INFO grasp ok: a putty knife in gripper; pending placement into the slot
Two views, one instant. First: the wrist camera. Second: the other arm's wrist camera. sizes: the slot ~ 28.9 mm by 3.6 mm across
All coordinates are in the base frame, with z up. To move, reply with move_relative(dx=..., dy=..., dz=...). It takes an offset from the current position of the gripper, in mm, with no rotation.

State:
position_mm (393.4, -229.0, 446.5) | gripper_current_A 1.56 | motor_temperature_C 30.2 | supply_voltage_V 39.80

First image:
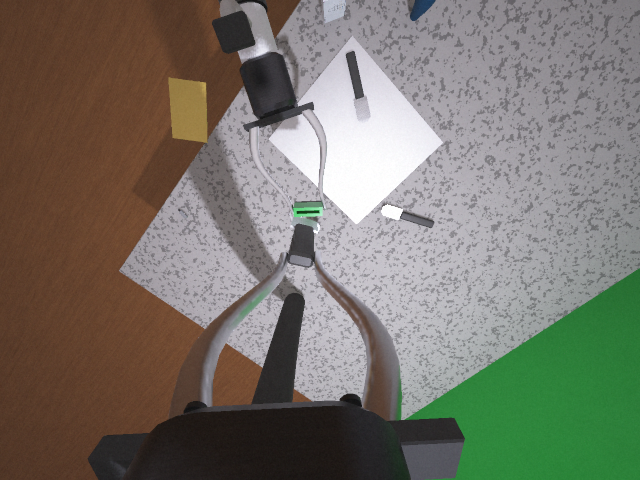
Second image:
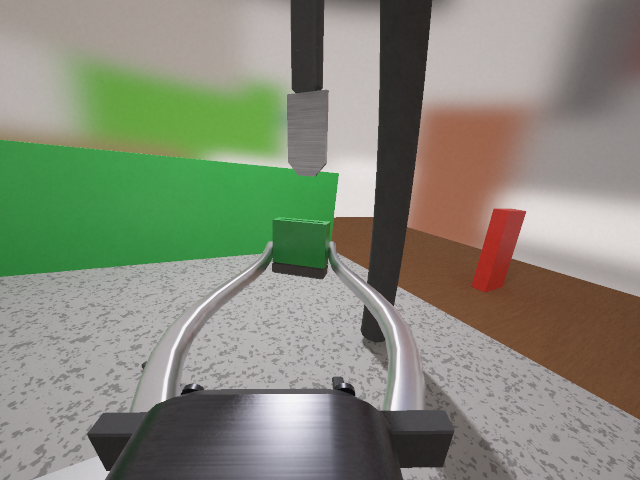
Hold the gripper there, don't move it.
move_relative(dx=0.0, dy=0.0, dz=0.0)

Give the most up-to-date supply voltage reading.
39.80 V
